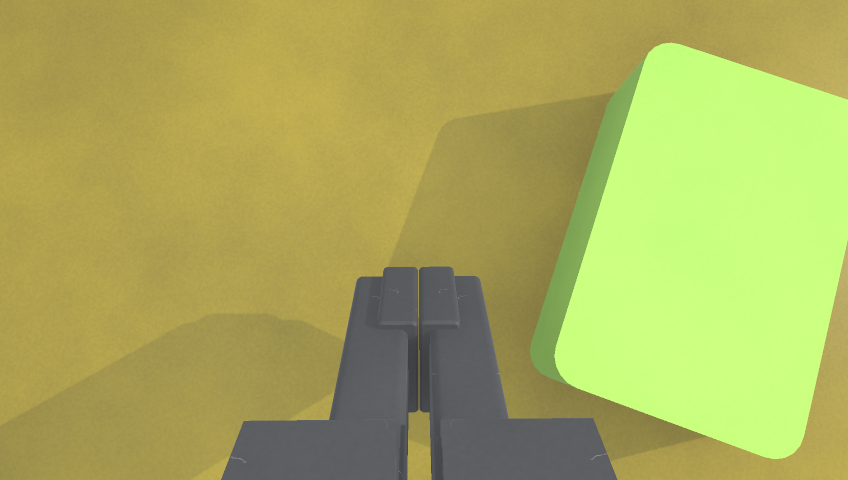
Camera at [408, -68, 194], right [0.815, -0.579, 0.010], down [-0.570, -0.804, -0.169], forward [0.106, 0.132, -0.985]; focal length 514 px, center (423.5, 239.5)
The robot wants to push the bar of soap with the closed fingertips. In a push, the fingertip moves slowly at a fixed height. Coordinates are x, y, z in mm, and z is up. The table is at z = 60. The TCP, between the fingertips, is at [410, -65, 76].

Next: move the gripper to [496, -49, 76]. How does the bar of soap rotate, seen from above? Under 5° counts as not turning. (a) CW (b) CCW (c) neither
a

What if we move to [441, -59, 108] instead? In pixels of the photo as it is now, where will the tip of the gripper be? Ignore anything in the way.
[542, 172]
